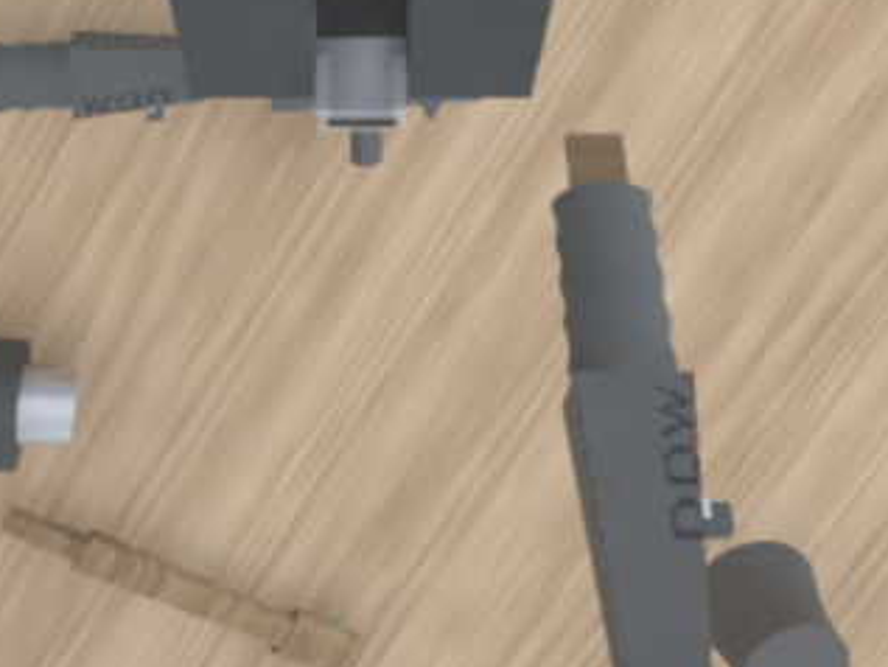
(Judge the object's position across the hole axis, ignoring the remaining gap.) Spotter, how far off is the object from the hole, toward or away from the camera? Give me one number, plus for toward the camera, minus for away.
-5.3 mm
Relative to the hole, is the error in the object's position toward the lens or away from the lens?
Away from the lens
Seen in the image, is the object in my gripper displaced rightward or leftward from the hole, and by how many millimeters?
Rightward, 24.8 mm
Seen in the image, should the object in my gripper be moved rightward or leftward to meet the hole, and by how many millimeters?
Leftward, 24.8 mm
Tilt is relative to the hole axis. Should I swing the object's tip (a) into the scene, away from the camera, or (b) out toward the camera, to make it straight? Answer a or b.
b
